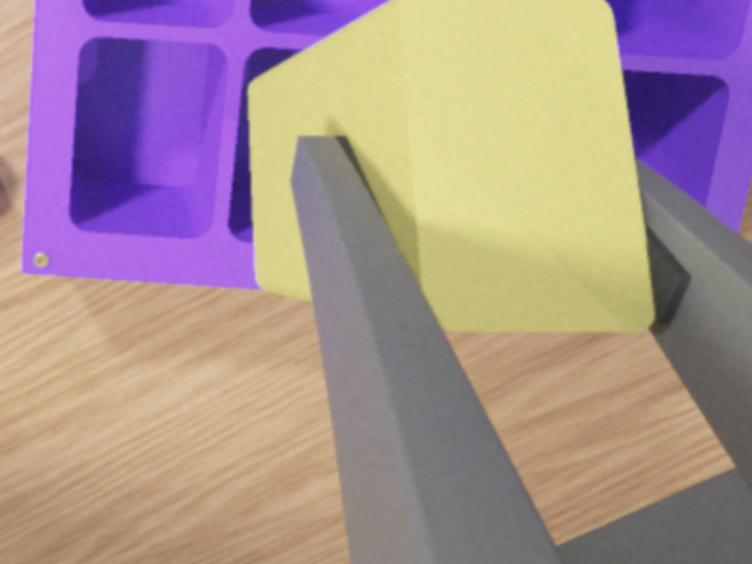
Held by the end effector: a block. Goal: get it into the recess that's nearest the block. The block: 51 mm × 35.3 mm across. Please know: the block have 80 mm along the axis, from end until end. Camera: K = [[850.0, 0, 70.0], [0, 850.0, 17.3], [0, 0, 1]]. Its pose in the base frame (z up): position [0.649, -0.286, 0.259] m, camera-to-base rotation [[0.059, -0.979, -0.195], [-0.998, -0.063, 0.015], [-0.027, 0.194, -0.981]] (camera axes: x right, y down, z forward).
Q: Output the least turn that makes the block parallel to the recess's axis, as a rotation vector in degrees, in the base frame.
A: [-5, -26, 0]

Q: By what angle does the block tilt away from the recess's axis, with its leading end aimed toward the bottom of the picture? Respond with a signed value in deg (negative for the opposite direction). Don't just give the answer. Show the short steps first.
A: Leading end at (323, 182)
50 mm back along its center line: (424, 167)
If it were straight, that would be at (394, 286)
The difference has a component of 108.1 px toward the top of the picture
At about 5.07 px/mm, that's 108.1 / 5.07 = 21.3 mm
Its rear end leans asin(21.3 / 50) = 25° that way, so its leading end points toward the bottom of the picture
Final answer: 25

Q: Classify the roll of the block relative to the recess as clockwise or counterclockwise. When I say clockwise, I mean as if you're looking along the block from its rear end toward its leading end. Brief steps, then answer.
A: Across its leading end, its midline runs from (317, 78) to (329, 293)
Matched to the recess, that would run from (320, 78) to (326, 292)
So it's rolled about 2° counterclockwise
Final answer: counterclockwise

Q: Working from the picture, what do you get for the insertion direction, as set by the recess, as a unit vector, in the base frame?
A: [0.00, 0.00, -1.00]

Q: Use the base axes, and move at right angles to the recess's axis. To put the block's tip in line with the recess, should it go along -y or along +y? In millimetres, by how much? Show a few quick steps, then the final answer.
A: Move right ≈ 2.4 mm, along [0.06, -1.00, 0.00]
Move toward the bottom of the picture ≈ 0.3 mm, along [-1.00, -0.06, 0.00]
y: 2.4 × -1.0 + 0.3 × -0.06 = -2.4 mm
Final answer: 2.4 mm -y

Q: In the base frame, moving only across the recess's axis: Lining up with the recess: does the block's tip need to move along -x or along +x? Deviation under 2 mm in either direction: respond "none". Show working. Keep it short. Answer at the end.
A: Move right ≈ 2.4 mm, along [0.06, -1.00, 0.00]
Move toward the bottom of the picture ≈ 0.3 mm, along [-1.00, -0.06, 0.00]
x: 2.4 × 0.06 + 0.3 × -1.0 = -0.2 mm
Final answer: none

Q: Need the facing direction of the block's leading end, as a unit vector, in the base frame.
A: [-0.43, 0.09, -0.90]

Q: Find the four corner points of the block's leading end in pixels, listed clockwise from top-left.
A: (247, 76), (385, 80), (401, 293), (255, 292)

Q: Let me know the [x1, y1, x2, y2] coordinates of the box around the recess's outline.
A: [225, 45, 397, 251]

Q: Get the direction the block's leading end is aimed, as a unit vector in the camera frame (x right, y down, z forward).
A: [-0.09, 0.24, 0.97]

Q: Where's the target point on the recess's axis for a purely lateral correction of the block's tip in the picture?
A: (332, 183)

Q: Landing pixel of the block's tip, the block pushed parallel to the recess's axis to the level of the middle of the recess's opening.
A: (300, 149)

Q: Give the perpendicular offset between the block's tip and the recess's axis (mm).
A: 2.4
